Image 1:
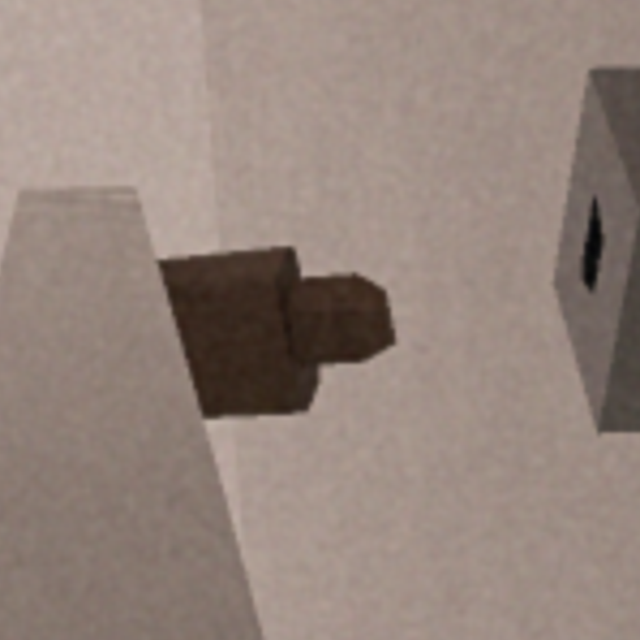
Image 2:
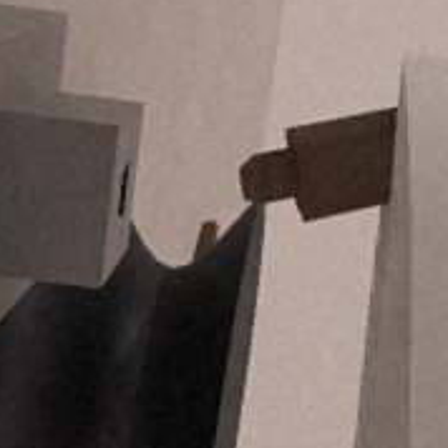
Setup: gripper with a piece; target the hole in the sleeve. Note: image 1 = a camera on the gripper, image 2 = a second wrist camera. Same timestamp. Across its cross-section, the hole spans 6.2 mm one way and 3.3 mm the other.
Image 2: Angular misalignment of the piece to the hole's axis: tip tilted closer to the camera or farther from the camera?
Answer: closer
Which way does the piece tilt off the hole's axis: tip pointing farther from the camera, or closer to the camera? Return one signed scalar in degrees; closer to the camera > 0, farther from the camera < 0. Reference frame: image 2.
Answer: +9
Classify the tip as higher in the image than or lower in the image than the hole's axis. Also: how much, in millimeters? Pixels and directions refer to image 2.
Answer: higher, 1.9 mm
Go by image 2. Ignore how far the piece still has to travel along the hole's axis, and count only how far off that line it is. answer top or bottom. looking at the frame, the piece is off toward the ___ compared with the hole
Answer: top
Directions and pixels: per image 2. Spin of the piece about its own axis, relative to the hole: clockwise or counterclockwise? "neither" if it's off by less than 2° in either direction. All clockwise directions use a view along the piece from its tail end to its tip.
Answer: counterclockwise
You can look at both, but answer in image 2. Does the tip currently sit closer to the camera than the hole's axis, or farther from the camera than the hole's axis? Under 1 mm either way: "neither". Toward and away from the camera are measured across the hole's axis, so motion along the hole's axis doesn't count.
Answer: closer
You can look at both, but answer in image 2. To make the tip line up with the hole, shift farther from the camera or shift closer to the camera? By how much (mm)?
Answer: farther, 3.4 mm
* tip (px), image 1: [389, 321]
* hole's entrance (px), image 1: [592, 250]
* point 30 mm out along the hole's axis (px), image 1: [78, 260]
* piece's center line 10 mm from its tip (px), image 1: [225, 335]
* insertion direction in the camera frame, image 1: [1.00, -0.02, 0.01]
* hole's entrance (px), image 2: [123, 191]
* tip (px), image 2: [242, 186]
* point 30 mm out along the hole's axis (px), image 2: [414, 227]
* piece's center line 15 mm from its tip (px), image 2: [385, 156]
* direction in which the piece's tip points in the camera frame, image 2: [-0.95, 0.19, -0.26]
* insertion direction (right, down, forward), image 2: [-0.99, -0.14, -0.08]
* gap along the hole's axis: 12.1 mm
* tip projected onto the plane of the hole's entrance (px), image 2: [121, 171]
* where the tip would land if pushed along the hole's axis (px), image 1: [596, 317]
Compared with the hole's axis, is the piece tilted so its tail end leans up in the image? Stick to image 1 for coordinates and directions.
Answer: no
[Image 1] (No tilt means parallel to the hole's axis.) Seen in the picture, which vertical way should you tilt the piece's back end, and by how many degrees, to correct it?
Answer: Up, 4°
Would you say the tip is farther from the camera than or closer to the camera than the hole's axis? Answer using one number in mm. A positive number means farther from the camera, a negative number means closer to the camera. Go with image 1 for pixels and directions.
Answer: -0.3
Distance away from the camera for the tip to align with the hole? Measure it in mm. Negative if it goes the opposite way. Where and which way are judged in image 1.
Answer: +0.3
